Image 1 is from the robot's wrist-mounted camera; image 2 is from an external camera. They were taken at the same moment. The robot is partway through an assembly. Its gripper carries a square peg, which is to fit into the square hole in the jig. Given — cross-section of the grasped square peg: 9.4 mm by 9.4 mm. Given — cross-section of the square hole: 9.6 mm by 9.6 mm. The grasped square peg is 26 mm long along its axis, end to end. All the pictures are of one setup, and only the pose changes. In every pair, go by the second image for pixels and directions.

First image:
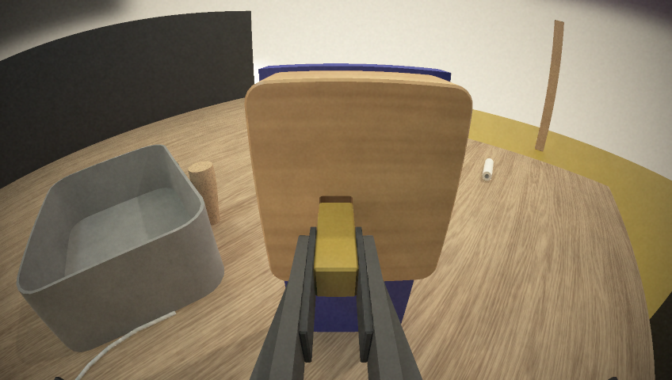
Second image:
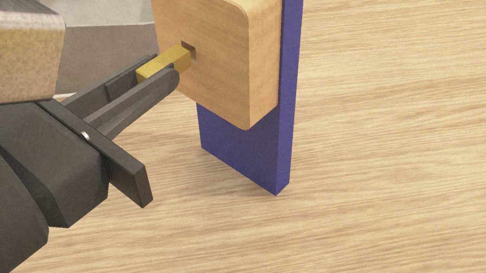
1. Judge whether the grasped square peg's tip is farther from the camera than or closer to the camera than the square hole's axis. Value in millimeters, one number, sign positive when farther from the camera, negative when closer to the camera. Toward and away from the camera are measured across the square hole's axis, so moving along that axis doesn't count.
0
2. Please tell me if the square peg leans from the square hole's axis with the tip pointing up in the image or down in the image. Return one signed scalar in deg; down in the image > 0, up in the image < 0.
0
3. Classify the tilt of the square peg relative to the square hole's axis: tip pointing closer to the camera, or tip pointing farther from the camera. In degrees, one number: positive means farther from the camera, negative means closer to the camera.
0
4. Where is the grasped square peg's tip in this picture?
(184, 54)
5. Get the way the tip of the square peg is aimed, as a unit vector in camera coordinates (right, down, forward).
[0.65, -0.55, 0.52]

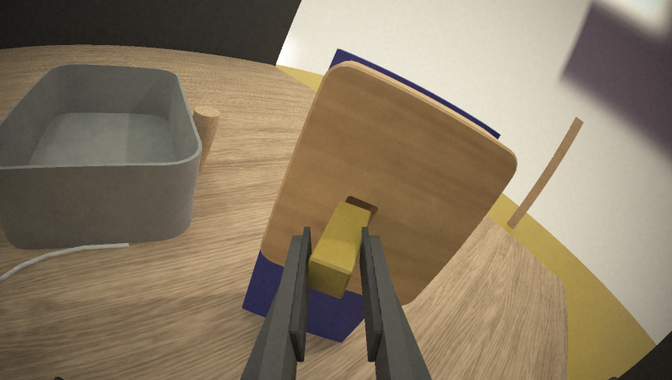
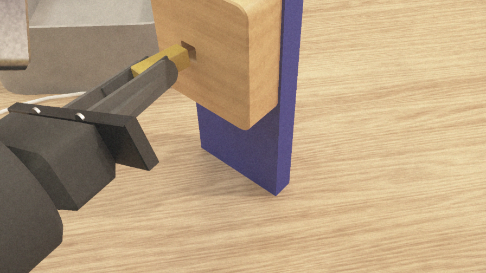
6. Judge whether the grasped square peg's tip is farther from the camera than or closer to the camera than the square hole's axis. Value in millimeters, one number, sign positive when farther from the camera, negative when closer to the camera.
1
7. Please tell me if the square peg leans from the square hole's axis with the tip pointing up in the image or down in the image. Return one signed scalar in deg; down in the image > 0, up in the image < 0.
5
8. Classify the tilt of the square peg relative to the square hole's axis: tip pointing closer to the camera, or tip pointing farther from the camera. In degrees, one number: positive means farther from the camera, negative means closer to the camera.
-8
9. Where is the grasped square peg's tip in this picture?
(184, 54)
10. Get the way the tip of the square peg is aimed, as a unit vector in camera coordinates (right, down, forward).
[0.77, -0.49, 0.41]

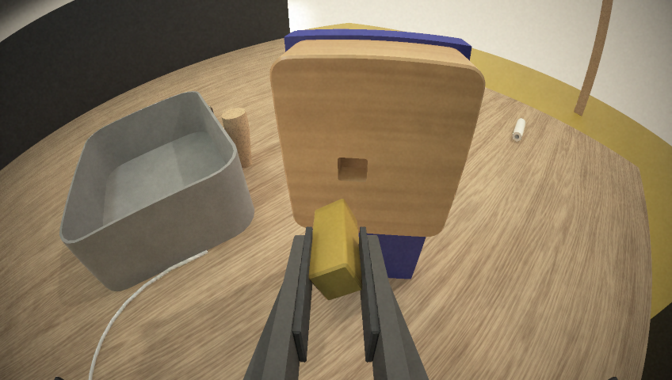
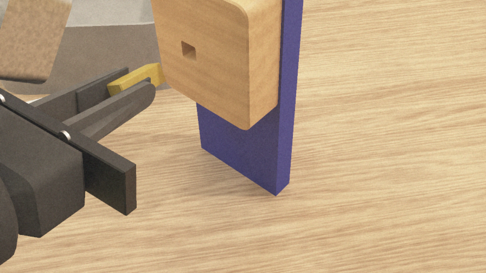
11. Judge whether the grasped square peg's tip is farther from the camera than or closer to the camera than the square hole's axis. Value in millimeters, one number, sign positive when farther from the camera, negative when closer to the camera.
4
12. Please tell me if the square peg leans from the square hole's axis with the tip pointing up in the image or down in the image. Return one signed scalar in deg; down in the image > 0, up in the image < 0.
4
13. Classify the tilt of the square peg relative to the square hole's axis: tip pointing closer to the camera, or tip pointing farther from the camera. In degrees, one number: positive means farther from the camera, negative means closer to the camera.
14
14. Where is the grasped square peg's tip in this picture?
(156, 72)
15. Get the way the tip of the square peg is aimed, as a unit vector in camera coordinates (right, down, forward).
[0.54, -0.45, 0.72]

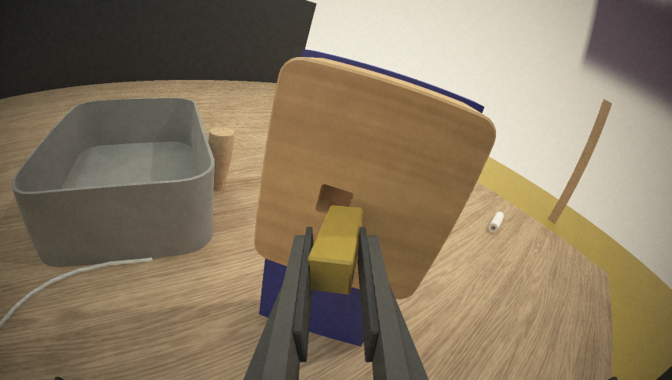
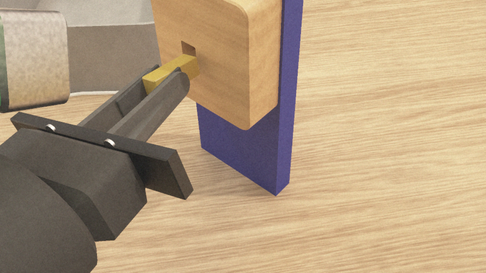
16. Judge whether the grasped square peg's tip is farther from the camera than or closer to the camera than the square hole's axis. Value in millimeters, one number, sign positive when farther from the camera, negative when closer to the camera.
-2
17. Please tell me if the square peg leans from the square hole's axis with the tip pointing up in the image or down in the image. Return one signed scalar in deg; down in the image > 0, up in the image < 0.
3
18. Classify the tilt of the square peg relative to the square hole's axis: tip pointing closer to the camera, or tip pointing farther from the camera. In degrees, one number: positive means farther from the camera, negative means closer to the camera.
3
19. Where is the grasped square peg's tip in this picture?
(192, 63)
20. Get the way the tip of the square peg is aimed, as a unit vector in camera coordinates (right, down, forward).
[0.66, -0.50, 0.56]

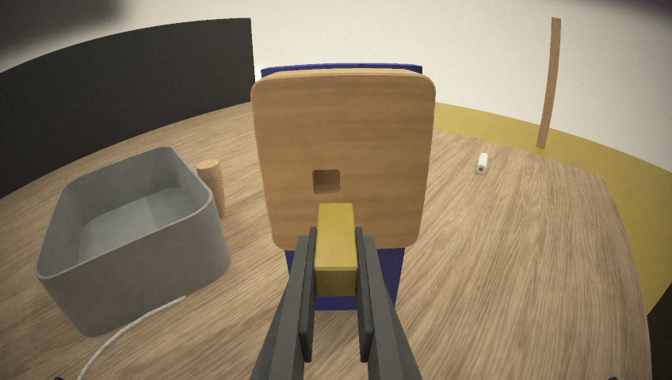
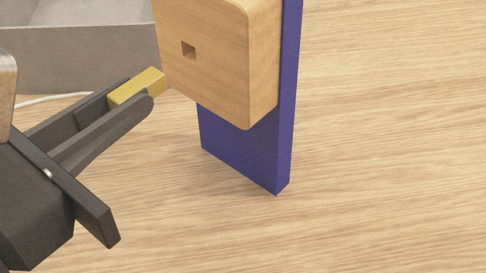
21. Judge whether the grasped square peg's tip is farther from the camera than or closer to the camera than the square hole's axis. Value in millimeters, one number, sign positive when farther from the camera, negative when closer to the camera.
-2
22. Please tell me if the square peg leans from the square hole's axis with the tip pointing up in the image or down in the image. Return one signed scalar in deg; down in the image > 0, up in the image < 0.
0
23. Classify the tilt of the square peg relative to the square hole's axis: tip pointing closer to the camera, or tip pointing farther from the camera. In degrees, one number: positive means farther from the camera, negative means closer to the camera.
0
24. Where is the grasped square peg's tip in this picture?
(160, 77)
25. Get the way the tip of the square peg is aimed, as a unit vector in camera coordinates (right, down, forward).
[0.65, -0.55, 0.52]
